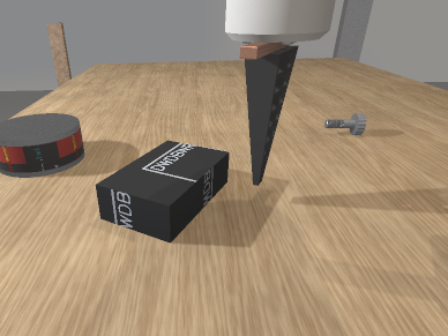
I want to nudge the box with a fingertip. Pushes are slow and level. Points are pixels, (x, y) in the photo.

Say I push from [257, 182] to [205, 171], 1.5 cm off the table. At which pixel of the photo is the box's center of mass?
[168, 183]

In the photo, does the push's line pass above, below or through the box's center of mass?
Above it

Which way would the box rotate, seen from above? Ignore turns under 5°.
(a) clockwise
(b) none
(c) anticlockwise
c
